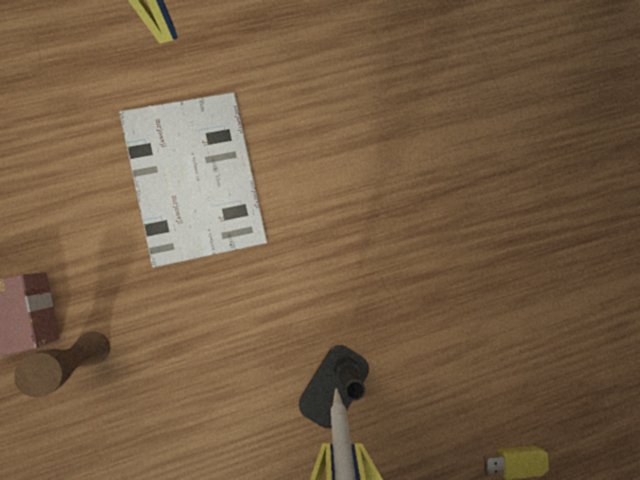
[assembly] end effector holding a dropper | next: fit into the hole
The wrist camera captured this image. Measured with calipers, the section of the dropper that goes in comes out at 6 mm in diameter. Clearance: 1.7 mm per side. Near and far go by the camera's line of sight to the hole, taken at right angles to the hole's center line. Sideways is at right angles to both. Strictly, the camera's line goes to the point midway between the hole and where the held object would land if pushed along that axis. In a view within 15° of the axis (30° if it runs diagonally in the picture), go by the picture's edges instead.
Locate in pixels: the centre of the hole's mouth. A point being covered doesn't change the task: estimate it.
(355,390)
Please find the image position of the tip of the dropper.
(336,389)
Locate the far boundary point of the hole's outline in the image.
(358,398)
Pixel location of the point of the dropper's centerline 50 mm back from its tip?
(343,458)
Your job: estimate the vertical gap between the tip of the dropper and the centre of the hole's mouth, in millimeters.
1.3 mm
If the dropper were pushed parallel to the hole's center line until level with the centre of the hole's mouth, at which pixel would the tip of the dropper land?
(336,388)
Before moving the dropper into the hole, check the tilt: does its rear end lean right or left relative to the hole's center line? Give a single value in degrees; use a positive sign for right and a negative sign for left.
-6
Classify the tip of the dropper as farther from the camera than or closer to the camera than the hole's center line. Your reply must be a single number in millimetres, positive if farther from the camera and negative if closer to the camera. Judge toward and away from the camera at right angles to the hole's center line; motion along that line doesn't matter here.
-5.2
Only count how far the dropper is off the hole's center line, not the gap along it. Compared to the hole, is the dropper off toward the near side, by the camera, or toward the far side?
Toward the near side, 5.2 mm.
